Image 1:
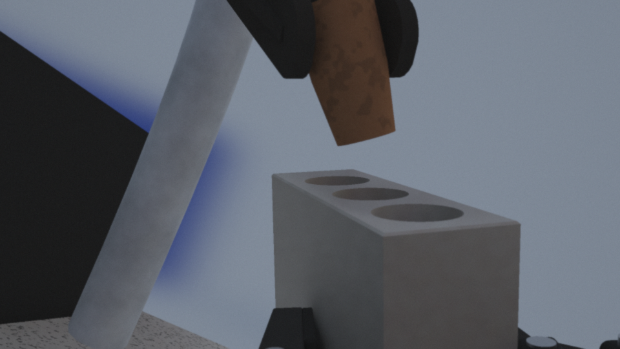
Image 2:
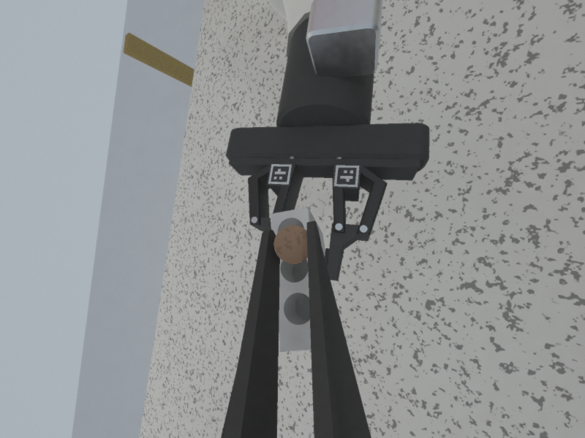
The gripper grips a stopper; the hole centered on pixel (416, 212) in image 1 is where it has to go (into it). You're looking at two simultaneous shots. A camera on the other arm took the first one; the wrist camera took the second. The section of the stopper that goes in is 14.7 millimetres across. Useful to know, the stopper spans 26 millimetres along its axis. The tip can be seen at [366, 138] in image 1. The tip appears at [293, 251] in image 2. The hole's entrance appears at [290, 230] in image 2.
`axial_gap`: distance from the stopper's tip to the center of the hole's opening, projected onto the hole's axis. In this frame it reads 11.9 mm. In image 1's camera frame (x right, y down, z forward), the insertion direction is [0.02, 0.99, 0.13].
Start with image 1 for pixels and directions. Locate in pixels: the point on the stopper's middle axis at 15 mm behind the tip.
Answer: [346, 61]

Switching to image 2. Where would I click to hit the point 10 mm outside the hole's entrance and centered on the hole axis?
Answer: [285, 226]

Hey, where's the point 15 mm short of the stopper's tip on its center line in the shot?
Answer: [293, 247]

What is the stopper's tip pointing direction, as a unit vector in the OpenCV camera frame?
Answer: [0.02, 0.23, 0.97]

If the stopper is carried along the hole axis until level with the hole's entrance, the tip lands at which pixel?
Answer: [299, 254]

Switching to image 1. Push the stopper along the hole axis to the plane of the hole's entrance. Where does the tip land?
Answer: [366, 200]

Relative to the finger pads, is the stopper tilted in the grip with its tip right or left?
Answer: Right

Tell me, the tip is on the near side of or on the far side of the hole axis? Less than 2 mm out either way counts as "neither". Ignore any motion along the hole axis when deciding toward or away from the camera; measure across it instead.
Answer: Far side

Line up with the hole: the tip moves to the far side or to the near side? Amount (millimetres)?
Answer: 11.8 mm to the near side

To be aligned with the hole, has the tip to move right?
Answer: Yes

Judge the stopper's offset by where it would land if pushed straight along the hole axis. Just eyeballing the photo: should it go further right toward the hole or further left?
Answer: It should go further right.

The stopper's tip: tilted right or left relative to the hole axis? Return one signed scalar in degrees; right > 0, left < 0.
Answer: 14

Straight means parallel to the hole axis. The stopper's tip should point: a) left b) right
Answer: a
